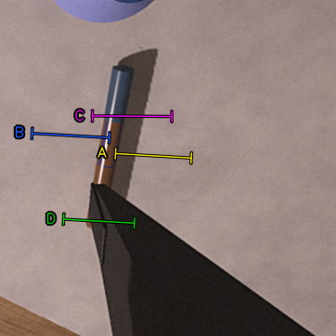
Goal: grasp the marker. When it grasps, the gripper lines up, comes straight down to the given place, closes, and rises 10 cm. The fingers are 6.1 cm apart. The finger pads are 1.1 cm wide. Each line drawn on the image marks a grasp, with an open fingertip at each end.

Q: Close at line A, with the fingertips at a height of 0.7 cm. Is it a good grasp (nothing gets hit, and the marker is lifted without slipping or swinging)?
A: No
